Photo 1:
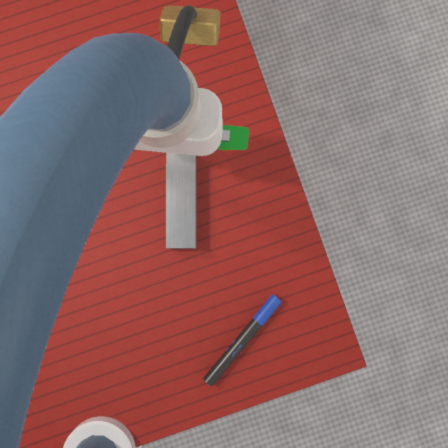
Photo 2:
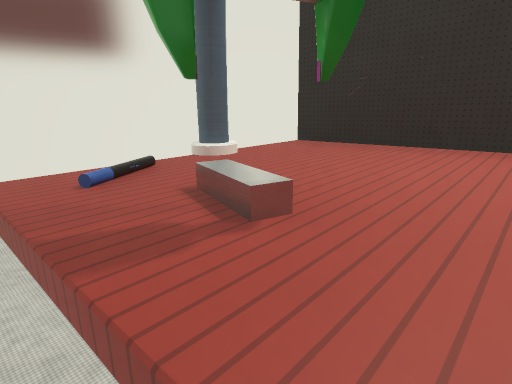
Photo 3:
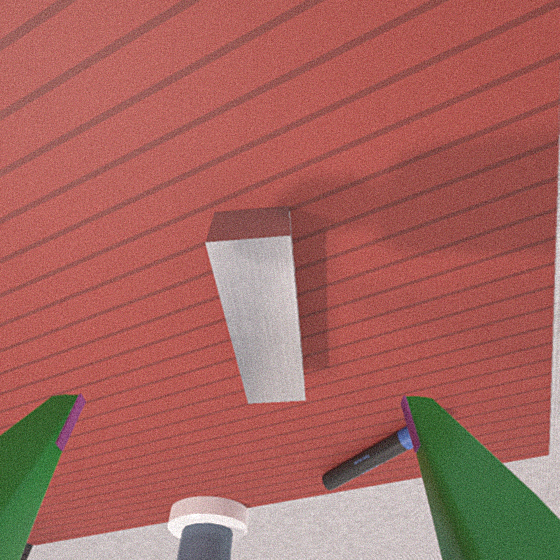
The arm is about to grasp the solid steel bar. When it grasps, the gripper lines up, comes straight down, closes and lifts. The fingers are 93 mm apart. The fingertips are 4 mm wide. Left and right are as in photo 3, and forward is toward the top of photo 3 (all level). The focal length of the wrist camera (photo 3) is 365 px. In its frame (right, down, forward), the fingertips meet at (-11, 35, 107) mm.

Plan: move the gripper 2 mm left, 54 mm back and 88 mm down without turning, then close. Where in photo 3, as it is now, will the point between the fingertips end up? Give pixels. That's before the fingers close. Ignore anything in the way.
(257, 316)

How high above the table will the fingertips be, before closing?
12 mm

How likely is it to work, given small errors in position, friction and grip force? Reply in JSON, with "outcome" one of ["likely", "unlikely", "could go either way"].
{"outcome": "likely"}
